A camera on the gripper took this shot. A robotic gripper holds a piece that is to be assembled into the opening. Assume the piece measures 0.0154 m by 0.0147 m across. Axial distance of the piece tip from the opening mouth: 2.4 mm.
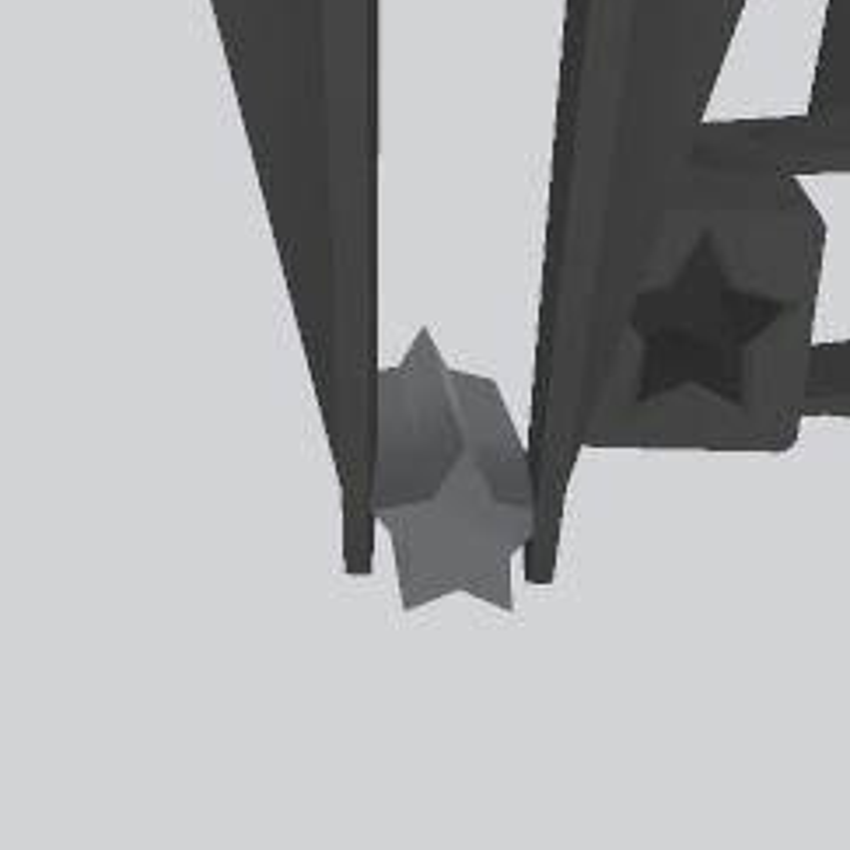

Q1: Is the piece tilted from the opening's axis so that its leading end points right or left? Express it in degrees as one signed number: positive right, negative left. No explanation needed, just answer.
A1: -6.3

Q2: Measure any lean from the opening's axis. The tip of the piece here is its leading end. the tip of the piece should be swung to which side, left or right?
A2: right

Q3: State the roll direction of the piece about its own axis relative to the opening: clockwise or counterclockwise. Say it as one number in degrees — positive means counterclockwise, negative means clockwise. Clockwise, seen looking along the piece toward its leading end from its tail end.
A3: -1.8

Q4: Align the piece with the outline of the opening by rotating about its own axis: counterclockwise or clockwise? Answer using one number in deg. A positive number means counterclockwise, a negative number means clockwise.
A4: 1.8

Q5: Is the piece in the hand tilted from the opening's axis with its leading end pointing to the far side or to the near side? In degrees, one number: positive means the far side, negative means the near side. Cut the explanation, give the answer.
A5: 3.9

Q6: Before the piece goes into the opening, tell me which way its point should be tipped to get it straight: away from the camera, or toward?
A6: Toward

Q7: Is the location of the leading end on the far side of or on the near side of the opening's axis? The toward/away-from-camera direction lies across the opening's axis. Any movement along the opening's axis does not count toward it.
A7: Far side

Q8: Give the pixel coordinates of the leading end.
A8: (422, 400)

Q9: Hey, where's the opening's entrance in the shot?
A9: (697, 334)

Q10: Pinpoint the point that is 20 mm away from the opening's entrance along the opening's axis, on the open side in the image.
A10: (722, 403)

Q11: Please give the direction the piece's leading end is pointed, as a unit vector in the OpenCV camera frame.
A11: [-0.16, -0.51, 0.85]

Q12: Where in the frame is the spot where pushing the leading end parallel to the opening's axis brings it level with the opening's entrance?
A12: (422, 392)

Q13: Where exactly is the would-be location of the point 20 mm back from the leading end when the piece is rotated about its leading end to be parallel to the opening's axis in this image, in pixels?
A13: (418, 476)

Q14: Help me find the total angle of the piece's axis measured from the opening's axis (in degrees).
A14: 7.4 degrees
